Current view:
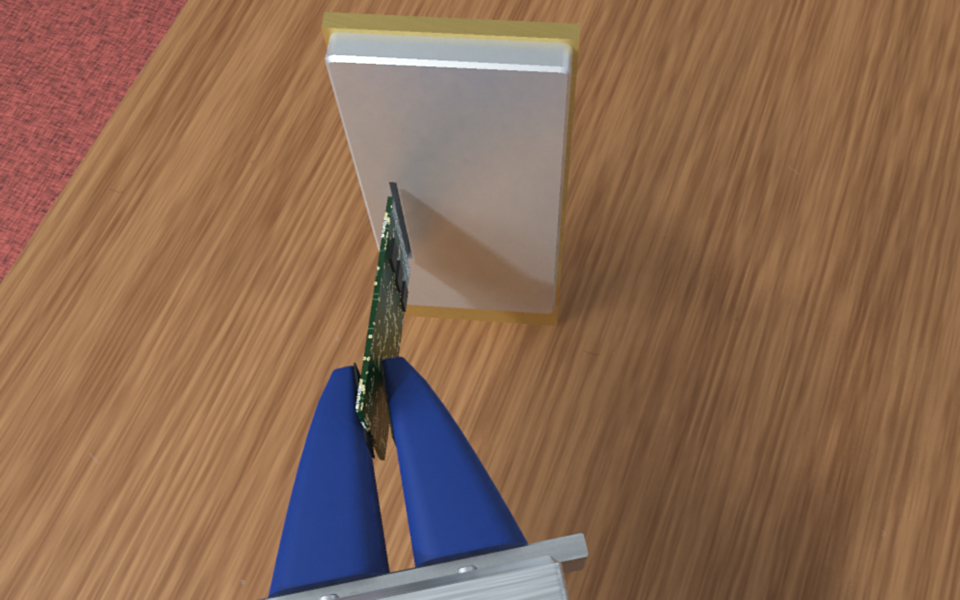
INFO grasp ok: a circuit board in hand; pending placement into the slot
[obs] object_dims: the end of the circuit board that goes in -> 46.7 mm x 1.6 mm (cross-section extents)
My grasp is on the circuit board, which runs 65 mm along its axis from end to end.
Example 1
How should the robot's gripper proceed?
It's lined up and straight, so slide it straight in.
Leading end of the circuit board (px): (399, 235)
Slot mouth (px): (401, 223)
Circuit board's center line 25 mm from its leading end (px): (389, 308)
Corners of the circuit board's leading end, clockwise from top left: (387, 196), (393, 196), (410, 269), (405, 268)
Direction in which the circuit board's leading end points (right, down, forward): [0.09, -0.90, 0.42]
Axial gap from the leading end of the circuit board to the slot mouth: 4.4 mm
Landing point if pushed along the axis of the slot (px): (401, 223)
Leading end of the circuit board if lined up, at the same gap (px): (399, 235)
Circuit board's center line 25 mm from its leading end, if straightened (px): (389, 308)
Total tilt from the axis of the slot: 0.2 degrees
